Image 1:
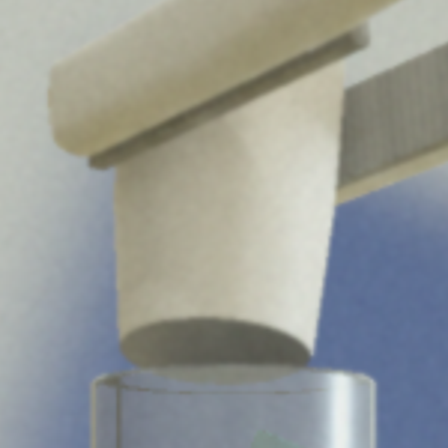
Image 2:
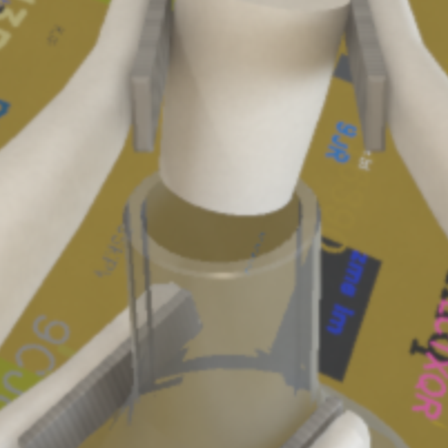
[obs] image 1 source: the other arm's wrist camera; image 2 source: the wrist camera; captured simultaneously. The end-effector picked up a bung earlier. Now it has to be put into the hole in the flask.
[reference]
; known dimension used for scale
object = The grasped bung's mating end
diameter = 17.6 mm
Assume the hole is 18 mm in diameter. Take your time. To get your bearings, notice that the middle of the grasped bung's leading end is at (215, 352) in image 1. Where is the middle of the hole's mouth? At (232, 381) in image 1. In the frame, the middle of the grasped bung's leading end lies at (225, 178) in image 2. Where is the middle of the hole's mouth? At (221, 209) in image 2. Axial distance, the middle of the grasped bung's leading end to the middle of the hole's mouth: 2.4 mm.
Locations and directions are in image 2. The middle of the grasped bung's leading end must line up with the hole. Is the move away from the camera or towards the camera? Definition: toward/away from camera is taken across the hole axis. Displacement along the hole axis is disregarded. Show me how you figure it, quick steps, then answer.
Image 2: leading end at (225, 178), hole at (221, 209)
Image 1: leading end at (215, 352), hole at (232, 381)
Let g be the gap along the axis, d the offset away from image 2's camera, and s the offset to the right in image 2
s ≈ 0.6 mm
In image 2 it looks 3.4 mm out along the axis: 0.79 g + 0.61 d = 3.4
In image 1 it looks 2.2 mm out along the axis: 0.99 g - 0.07 d - 0.08 s = 2.2
Solving: g = 2.4 mm, d = 2.4 mm
=> Towards
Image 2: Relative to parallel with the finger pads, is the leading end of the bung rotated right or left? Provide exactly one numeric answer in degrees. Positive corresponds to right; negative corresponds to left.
-11
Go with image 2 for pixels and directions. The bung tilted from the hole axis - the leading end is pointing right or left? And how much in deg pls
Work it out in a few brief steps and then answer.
Leading end at (225, 178)
20 mm back along its center line: (259, 15)
If it were straight, that would be at (222, 22)
The difference has a component of 37.3 px right
At about 9.5 px/mm, that's 37.3 / 9.5 = 3.9 mm
Its tail end leans asin(3.9 / 20) = 11° that way, so its leading end points left
=> 11° left
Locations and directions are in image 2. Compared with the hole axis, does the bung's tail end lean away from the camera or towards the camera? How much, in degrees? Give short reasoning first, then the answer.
If it were straight, the bung would be seen about 54° from end-on
It's seen about 62° from end-on
Its tail end leans 62 - 54 = 8° away from the camera, so its leading end points towards the camera
=> 8° away
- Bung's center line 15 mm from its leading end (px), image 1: (224, 175)
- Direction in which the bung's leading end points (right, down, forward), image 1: [-0.05, 0.98, -0.18]
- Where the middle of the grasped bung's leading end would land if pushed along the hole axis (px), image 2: (226, 196)
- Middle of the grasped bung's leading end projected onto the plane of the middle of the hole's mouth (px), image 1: (215, 383)
